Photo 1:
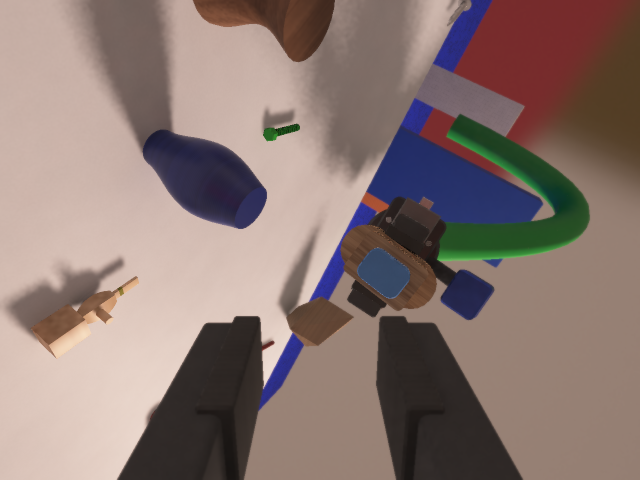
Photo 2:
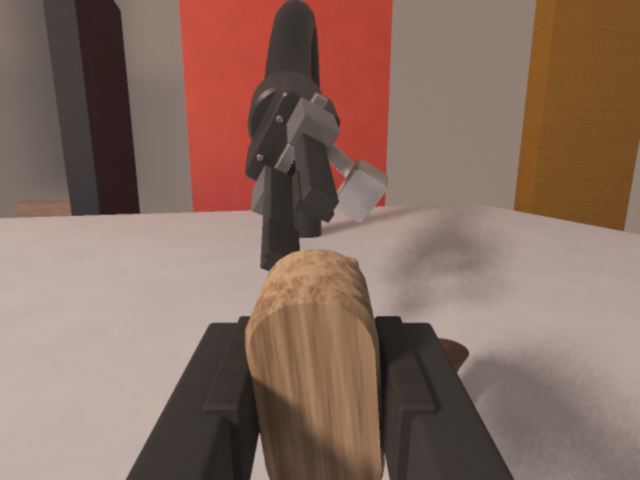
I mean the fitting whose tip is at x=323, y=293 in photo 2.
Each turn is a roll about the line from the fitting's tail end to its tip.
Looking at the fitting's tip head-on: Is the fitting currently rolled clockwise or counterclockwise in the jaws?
clockwise
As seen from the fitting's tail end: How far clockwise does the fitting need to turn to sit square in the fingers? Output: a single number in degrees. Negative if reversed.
+5
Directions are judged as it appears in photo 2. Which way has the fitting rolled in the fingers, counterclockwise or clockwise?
counterclockwise
